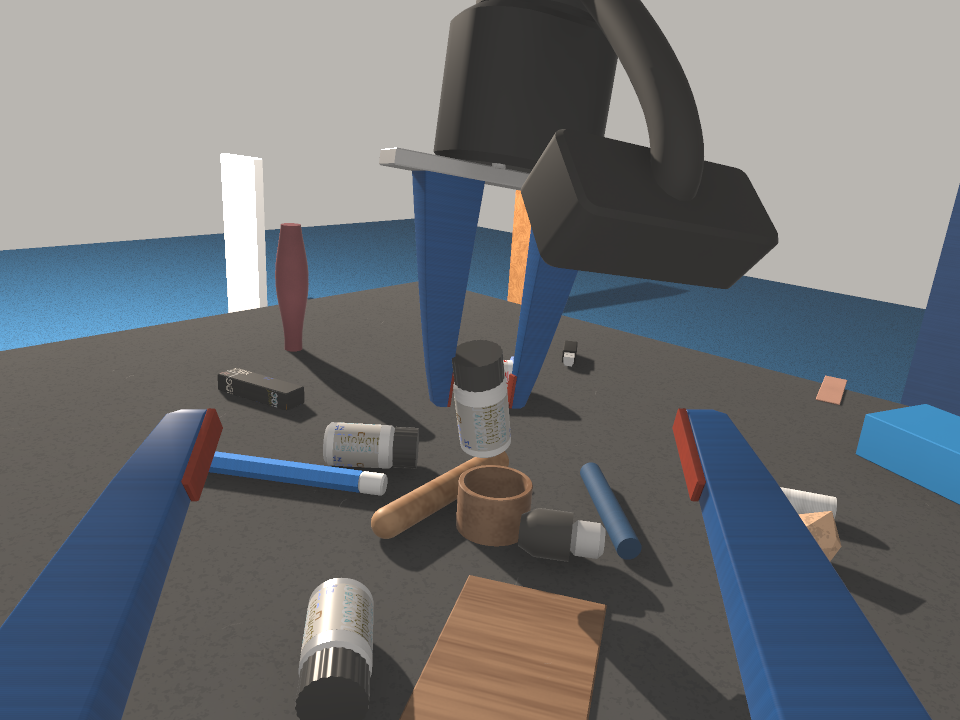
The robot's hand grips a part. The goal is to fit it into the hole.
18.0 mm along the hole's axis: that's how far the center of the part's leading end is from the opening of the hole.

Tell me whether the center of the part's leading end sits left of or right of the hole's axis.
left

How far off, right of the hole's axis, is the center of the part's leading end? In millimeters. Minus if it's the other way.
-5.6

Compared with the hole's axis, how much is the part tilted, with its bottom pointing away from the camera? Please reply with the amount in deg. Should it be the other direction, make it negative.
14

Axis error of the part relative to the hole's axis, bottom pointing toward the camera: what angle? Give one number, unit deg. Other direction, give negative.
-14

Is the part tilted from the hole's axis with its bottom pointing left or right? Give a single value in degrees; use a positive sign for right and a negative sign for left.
8
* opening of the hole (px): (495, 481)
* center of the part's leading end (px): (485, 444)
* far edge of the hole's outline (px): (496, 467)
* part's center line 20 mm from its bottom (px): (482, 407)
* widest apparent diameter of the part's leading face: 42 px
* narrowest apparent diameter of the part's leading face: 26 px
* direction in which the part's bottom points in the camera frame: [0.08, 0.85, 0.53]
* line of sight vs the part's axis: 51°
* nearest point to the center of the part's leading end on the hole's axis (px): (498, 445)
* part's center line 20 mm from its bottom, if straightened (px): (488, 402)
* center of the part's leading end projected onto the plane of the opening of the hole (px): (483, 480)
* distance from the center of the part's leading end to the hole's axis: 5.6 mm
